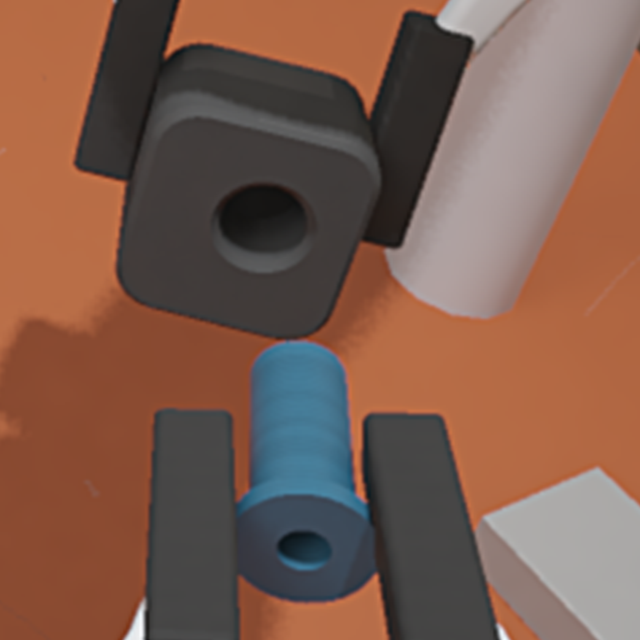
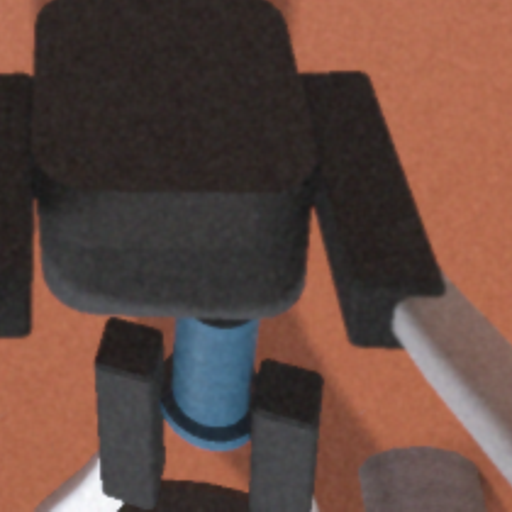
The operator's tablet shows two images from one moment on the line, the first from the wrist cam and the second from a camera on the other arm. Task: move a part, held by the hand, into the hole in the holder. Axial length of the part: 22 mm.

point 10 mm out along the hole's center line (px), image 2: [183, 280]
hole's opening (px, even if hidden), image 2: [184, 216]
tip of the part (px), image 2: [218, 290]
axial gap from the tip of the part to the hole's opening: 18.5 mm
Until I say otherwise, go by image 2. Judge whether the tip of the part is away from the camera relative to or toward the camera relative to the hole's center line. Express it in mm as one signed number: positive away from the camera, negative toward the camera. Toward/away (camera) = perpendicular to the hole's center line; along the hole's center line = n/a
+5.7
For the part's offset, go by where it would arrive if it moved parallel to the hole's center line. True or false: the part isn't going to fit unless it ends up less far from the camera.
True
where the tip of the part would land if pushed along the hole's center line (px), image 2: [222, 176]
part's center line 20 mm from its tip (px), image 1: [303, 530]
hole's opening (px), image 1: [263, 228]
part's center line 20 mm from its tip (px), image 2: [211, 389]
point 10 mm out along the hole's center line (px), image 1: [266, 278]
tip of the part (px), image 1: [298, 379]
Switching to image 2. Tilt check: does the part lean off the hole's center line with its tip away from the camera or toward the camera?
toward
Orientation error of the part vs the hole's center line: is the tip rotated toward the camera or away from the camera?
toward
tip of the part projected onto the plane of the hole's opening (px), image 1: [289, 276]
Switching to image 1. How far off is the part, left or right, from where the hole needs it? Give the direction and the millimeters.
2.4 mm right
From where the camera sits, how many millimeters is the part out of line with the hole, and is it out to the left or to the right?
2.4 mm, to the right
